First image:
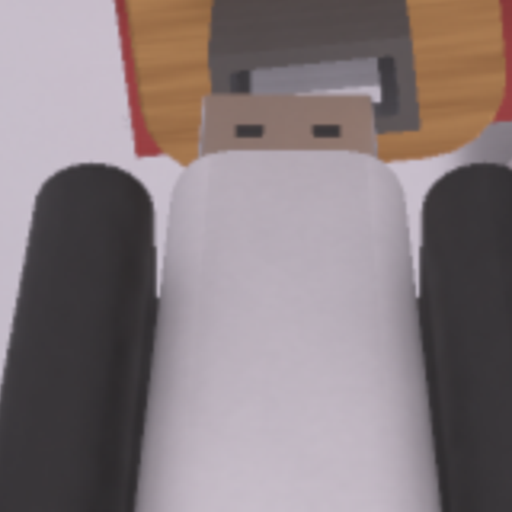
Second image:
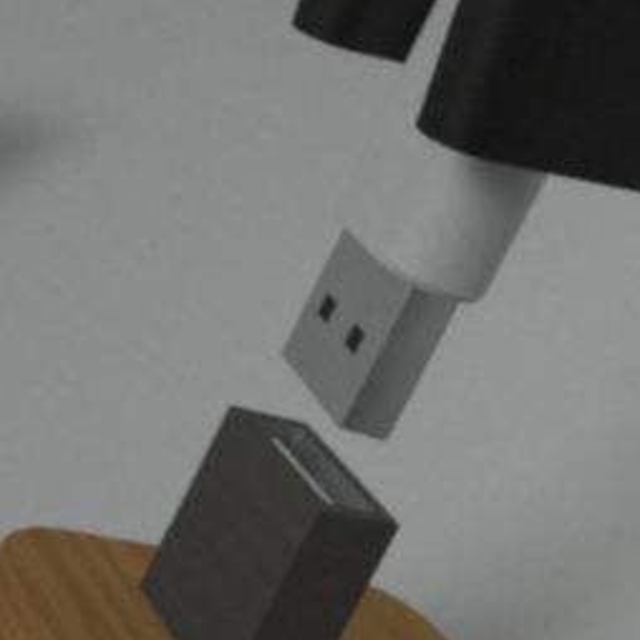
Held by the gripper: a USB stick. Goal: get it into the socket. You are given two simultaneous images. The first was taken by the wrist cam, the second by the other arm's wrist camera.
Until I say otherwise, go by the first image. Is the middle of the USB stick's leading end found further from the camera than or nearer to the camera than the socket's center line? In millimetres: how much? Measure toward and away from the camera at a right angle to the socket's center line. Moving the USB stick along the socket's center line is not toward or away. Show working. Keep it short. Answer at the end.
The first image: leading end at (288, 122), socket at (314, 93)
The second image: leading end at (331, 397), socket at (313, 463)
Let g be the gap along the axis, d the offset away from the first image's camera, and s the offset to the right in the first image
s ≈ -2.0 mm
In the first image it looks 1.9 mm out along the axis: 0.44 g + 0.9 d + 0.01 s = 1.9
In the second image it looks 4.9 mm out along the axis: 0.95 g - 0.18 d - 0.26 s = 4.9
Solving: g = 4.6 mm, d = -0.1 mm
Answer: Nearer, 0.1 mm
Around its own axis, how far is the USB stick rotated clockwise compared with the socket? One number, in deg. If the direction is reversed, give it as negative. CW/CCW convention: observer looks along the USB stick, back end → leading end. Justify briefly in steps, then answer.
Across its leading end, its midline runs from (203, 122) to (372, 122)
Matched to the socket, that would run from (204, 130) to (372, 114)
So it's rolled about 6° clockwise
Answer: 6
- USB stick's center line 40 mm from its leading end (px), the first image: (288, 486)
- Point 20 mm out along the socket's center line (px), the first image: (318, 236)
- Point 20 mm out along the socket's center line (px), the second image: (435, 227)
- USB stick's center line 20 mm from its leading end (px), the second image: (454, 160)
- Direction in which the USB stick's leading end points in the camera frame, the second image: [-0.45, 0.87, 0.22]
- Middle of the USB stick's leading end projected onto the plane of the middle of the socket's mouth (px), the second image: (304, 450)
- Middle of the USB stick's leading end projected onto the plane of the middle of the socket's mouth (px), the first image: (288, 93)
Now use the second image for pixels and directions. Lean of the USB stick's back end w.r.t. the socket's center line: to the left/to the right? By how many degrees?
0°
